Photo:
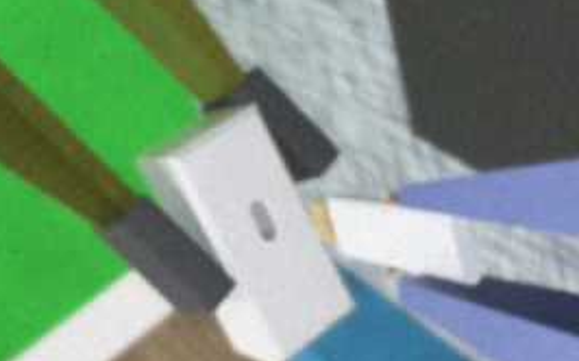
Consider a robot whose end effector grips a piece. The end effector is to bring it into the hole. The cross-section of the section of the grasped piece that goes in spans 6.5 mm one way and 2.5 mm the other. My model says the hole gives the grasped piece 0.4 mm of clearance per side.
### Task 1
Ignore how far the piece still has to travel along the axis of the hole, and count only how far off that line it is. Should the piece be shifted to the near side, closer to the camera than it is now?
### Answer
Yes

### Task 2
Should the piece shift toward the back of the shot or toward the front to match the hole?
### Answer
Toward the front

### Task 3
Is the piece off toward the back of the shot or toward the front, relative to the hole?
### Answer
Toward the back

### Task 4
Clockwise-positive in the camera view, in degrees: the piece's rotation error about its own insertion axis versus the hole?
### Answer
10°

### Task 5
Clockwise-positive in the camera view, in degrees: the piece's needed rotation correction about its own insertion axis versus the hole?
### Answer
-10°

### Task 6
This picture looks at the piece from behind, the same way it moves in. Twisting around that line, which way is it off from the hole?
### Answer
Clockwise.

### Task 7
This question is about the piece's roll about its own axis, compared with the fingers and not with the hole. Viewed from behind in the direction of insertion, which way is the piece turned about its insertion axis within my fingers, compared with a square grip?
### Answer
Anticlockwise

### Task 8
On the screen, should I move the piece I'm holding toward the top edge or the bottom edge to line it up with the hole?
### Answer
bottom

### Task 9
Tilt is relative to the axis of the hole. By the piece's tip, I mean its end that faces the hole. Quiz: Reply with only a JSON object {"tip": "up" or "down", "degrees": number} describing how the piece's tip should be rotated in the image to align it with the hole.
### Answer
{"tip": "down", "degrees": 3}
